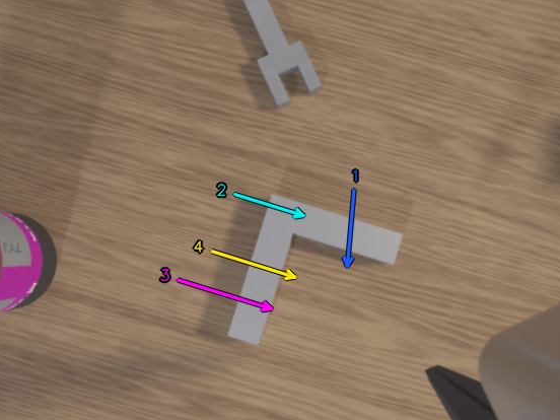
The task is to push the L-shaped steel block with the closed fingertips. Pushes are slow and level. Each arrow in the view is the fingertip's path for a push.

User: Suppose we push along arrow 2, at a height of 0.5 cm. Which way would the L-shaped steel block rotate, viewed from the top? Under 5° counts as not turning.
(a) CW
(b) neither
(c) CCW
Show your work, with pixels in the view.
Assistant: The push goes from (234, 194) to (303, 215).
In the view, it goes mostly right.
The center of mass is at (299, 254).
The push's line passes above the center of mass.
Pushing right, above the center of mass, turns it clockwise.
Answer: a
